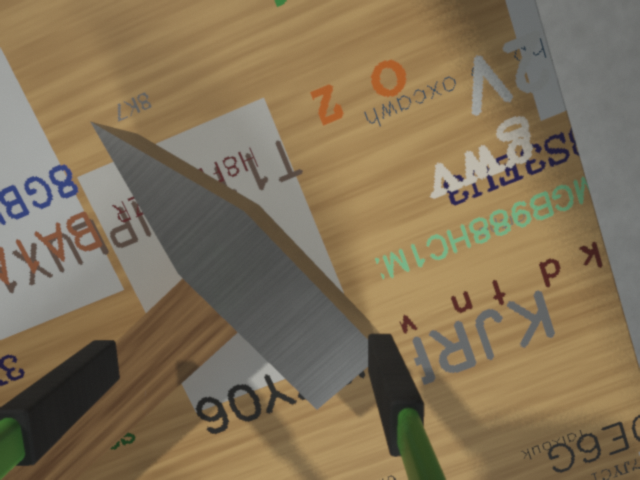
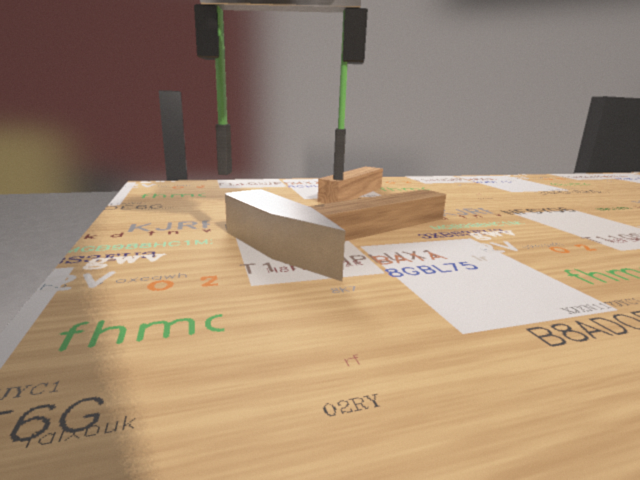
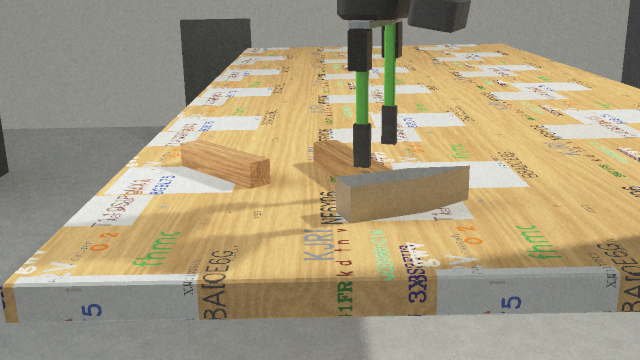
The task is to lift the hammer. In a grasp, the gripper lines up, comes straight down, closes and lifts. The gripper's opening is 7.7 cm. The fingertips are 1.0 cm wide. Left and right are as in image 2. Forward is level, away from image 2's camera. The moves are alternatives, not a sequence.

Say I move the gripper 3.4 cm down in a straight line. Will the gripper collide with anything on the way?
Yes.

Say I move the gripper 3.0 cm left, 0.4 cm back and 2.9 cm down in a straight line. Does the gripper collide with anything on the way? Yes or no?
Yes

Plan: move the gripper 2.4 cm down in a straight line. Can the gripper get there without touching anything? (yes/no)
no
